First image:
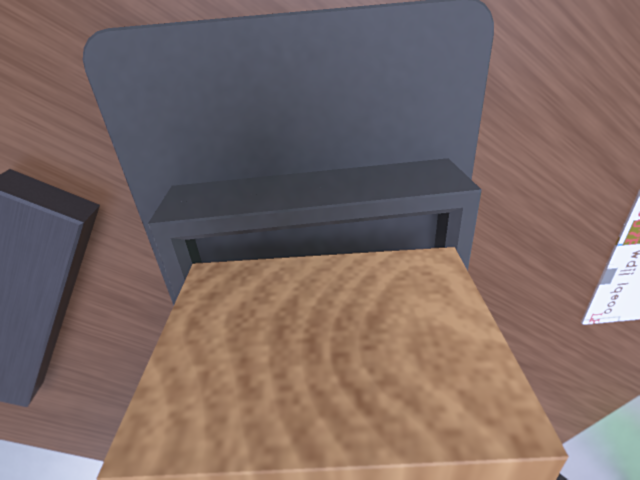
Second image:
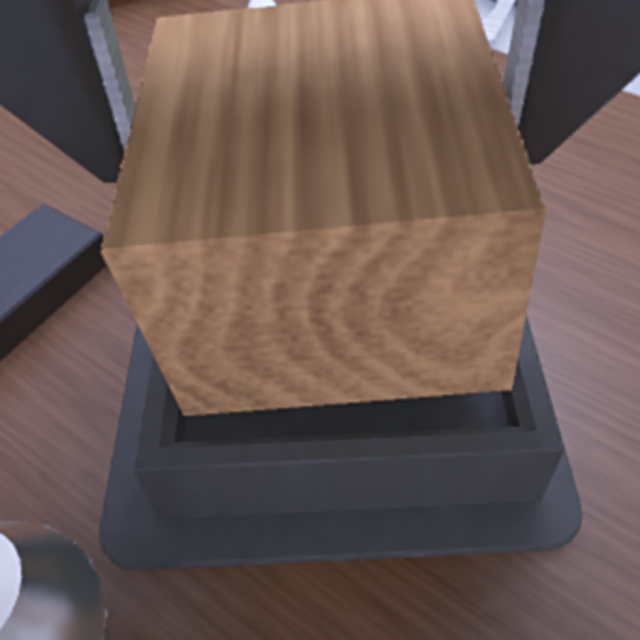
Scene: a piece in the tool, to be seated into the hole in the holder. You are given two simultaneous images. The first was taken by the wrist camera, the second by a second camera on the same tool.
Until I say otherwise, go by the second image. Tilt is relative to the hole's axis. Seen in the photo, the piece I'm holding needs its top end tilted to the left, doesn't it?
No
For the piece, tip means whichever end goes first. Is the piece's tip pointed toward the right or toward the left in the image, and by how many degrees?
Toward the right, 4°
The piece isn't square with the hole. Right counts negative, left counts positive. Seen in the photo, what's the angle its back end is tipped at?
4°
